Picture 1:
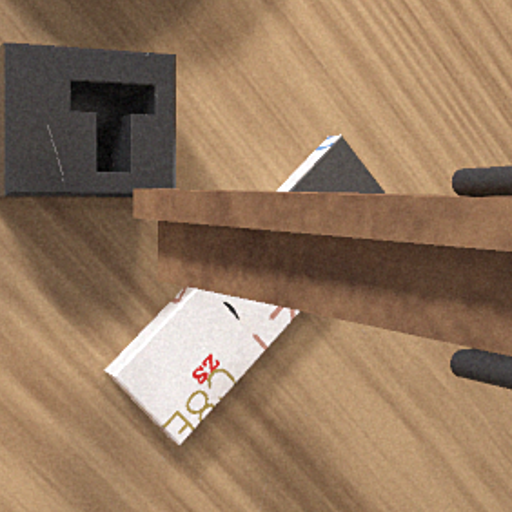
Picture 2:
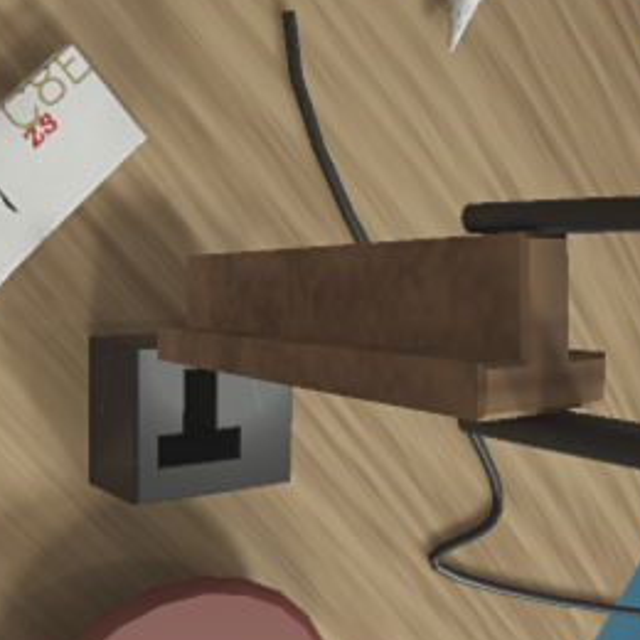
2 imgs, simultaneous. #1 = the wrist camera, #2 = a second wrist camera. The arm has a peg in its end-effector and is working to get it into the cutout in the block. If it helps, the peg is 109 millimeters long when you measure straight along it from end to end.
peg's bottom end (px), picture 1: (171, 234)
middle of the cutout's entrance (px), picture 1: (114, 127)
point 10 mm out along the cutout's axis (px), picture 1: (127, 123)
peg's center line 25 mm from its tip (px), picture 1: (228, 241)
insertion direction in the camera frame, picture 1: [-0.36, -0.02, 0.93]
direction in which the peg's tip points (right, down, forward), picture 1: [-0.49, -0.05, 0.87]
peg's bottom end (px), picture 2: (203, 306)
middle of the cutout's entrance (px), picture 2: (200, 416)
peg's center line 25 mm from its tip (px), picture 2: (253, 309)
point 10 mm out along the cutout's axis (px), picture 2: (222, 422)
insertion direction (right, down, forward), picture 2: [-0.45, -0.02, 0.89]
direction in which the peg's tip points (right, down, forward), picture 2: [-0.32, 0.01, 0.95]
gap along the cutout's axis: 16.1 mm
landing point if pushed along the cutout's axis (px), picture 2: (167, 303)
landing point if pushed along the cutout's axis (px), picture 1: (147, 232)
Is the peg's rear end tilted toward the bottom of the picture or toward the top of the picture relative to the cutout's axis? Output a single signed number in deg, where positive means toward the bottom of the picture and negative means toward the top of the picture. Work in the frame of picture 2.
0
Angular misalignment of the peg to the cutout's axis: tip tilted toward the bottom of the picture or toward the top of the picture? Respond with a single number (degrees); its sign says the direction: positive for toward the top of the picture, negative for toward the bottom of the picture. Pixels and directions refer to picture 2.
0
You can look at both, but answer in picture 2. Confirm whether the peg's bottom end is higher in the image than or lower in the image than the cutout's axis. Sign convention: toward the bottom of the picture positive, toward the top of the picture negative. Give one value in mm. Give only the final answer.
-25.2
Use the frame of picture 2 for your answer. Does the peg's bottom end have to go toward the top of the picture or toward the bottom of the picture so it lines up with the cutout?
down
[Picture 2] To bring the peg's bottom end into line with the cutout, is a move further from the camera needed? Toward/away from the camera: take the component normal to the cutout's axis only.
yes
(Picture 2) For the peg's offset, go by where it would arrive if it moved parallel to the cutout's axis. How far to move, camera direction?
15.3 mm away from the camera.
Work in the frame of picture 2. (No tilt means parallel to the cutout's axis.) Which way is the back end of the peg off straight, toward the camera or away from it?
Toward the camera, by 8°.
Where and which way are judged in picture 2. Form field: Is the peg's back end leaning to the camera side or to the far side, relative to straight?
The back end leans 8° to the camera side.
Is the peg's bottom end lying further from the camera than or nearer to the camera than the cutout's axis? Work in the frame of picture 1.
further
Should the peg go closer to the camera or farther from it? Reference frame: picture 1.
Closer
